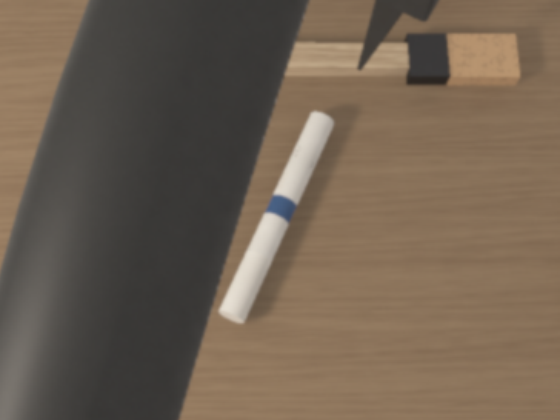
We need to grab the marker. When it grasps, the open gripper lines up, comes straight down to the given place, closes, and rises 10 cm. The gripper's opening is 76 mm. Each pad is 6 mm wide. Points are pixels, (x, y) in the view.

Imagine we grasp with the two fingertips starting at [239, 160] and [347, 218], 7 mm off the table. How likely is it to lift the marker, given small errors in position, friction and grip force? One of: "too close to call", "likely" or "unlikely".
likely
